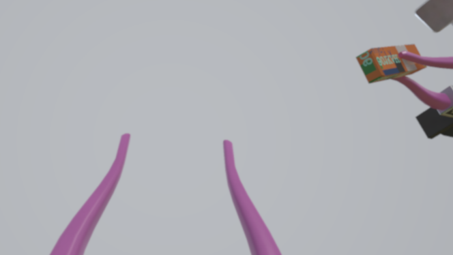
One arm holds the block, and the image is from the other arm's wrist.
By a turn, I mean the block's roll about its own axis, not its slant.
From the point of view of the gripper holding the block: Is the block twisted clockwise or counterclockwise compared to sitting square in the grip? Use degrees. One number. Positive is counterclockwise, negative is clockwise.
14

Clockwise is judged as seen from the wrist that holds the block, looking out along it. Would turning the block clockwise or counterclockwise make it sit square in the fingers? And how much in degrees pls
Clockwise, 14 degrees

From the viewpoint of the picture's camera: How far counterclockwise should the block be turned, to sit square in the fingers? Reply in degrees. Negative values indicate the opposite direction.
14
